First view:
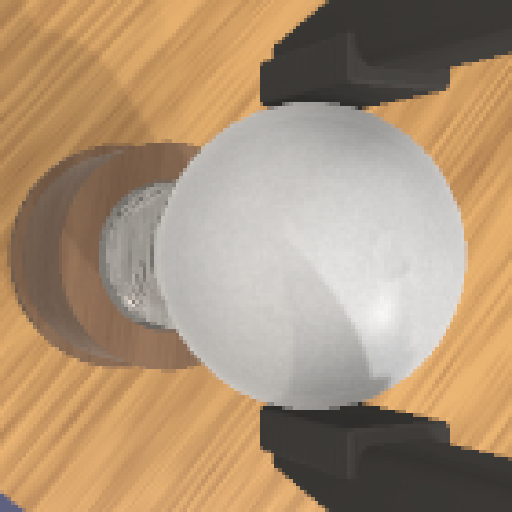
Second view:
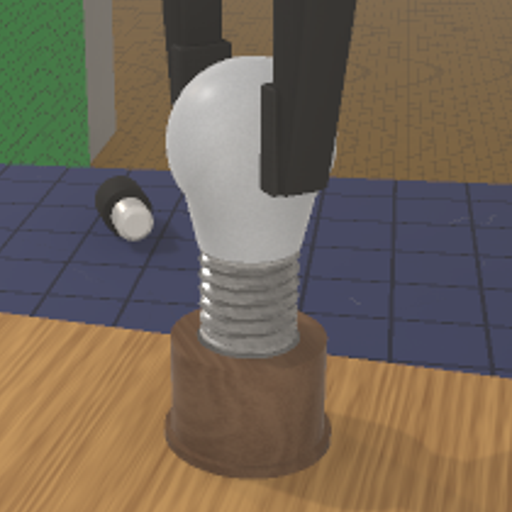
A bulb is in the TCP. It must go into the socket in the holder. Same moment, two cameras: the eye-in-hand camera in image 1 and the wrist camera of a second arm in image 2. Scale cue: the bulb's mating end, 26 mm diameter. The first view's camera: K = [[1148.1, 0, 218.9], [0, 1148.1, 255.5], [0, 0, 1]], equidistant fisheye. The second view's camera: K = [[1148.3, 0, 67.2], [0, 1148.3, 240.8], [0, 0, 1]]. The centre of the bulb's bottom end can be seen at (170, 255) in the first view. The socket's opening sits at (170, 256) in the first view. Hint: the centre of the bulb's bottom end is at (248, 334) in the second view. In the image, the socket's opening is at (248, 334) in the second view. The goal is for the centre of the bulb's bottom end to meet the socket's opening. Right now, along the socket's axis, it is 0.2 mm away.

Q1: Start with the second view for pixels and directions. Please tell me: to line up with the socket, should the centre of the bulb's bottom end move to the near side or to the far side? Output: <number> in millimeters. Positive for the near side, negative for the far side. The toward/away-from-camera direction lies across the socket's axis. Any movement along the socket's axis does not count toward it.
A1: 0.0
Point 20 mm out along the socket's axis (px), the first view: (215, 256)
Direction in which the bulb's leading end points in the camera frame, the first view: [-0.40, 0.00, 0.92]
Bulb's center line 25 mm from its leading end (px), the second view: (249, 246)
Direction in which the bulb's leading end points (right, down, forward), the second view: [0.05, 0.93, 0.37]
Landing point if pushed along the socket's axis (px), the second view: (248, 334)
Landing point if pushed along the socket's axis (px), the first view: (170, 255)
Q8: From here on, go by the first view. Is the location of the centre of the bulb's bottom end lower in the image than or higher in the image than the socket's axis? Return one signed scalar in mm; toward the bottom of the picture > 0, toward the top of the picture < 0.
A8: 0.0
